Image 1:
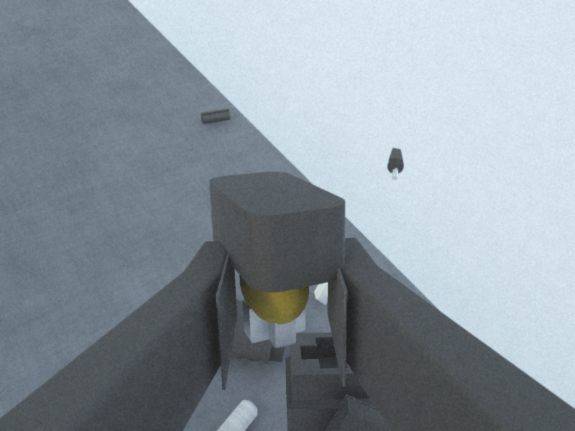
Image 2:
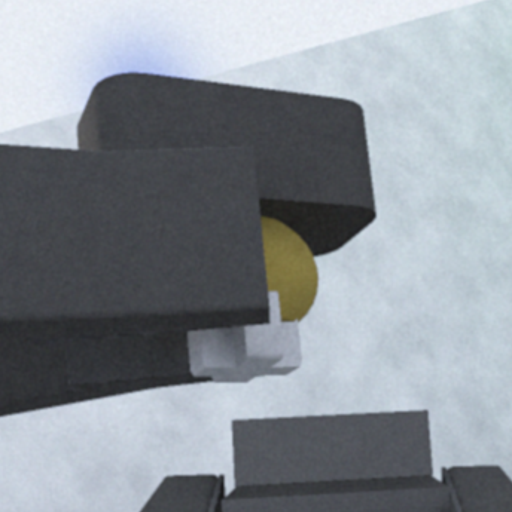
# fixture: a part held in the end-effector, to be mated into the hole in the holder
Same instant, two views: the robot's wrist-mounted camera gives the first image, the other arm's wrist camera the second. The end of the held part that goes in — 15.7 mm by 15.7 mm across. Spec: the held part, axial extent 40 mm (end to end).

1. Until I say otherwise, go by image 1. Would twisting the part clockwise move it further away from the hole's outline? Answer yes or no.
No
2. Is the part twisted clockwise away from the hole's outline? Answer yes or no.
No
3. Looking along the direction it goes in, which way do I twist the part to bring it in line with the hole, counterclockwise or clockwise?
Twist it 22° clockwise.
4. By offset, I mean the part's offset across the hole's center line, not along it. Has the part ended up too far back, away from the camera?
No
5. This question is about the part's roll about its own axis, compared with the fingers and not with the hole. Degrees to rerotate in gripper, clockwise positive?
+22°
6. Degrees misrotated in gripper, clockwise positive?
-22°
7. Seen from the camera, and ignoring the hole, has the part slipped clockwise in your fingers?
No
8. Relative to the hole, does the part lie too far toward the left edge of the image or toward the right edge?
It lies too far toward the left edge.
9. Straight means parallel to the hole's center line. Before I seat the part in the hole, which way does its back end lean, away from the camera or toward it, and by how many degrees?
Toward the camera, by 3 degrees.
